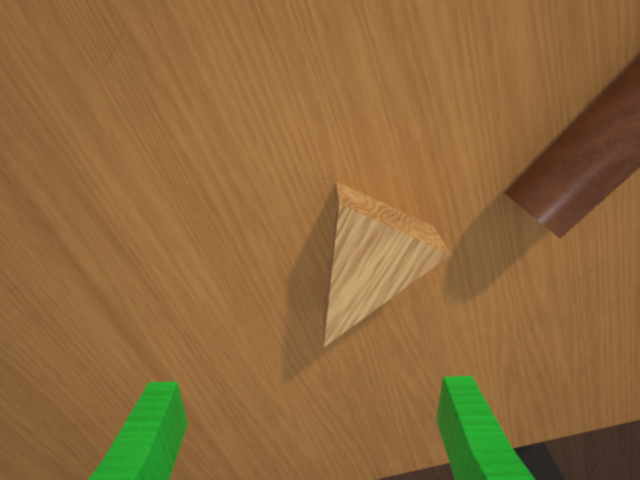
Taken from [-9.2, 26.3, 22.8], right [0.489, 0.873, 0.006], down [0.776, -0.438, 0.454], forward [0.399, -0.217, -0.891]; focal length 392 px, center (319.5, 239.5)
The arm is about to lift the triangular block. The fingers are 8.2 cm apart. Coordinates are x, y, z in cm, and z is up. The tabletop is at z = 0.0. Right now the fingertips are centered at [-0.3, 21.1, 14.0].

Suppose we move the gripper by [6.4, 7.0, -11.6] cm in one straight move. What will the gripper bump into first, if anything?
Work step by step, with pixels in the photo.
Path of the gripper's tip: [311, 401] to [466, 269]
Height above the table: 14.0 cm to 2.3 cm
After 13.3 cm, a finger hits the triangular block at [383, 293].
Answer: The triangular block

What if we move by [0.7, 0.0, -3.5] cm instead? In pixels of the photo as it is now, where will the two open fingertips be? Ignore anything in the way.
[220, 343] and [421, 339]

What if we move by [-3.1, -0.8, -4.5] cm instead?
[153, 268] and [360, 264]
